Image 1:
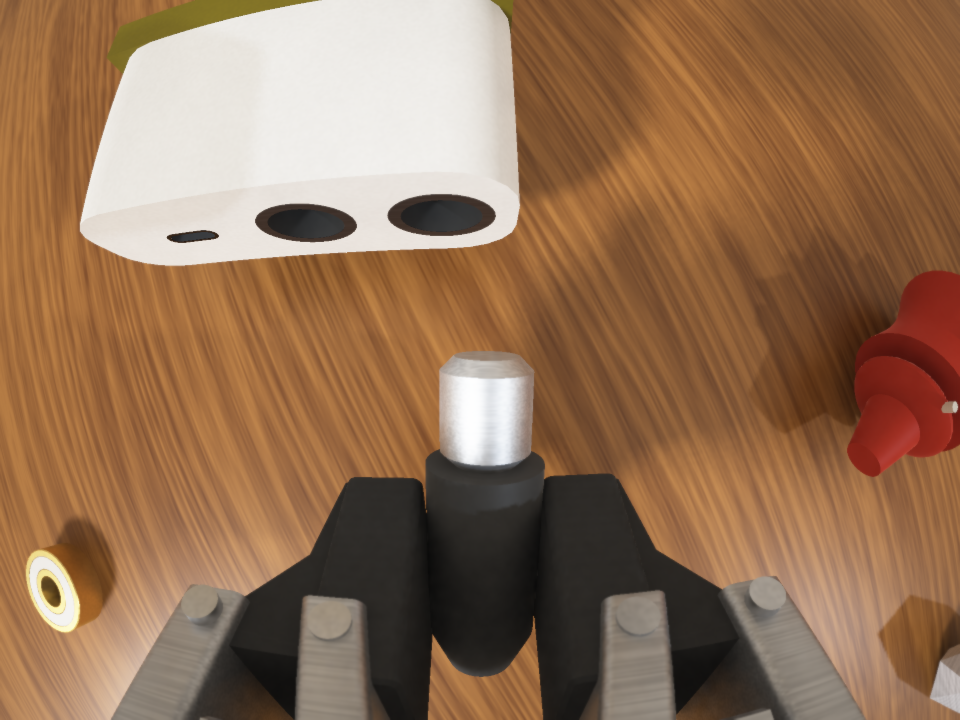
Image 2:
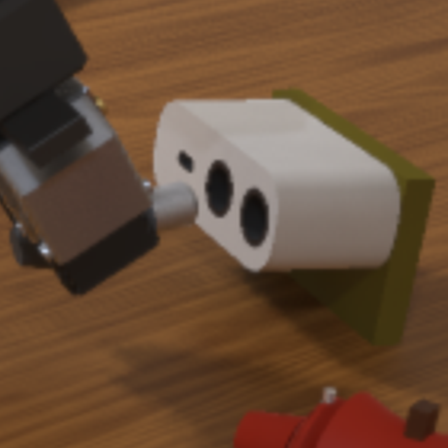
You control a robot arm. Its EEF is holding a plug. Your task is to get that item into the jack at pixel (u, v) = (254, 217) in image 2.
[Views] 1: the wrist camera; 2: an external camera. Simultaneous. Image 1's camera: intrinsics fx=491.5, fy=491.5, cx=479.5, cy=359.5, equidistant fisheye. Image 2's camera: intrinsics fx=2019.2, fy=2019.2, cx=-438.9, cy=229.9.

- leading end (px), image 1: (487, 355)
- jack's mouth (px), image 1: (441, 216)
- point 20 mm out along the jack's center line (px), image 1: (441, 349)
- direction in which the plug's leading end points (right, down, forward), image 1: [0.02, -0.99, -0.16]
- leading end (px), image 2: (192, 200)
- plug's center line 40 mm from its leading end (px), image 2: (46, 239)
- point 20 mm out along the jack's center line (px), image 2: (184, 219)
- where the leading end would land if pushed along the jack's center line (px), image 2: (270, 199)
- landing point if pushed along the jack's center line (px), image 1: (484, 193)
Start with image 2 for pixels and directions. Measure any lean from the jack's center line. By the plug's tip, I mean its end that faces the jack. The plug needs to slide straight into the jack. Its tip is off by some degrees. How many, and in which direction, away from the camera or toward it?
8 degrees, toward the camera.
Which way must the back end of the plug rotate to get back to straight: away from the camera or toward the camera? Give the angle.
Toward the camera, 8°
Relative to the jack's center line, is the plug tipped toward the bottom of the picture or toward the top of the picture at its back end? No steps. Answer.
down
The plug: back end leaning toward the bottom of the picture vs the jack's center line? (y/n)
yes
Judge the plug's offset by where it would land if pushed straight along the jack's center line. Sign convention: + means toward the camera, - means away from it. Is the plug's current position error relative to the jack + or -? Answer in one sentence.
The error is +.
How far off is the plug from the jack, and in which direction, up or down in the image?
5 mm up
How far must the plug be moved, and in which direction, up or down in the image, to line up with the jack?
5 mm down
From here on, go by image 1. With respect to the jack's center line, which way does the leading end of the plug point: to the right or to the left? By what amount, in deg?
right, 1 deg
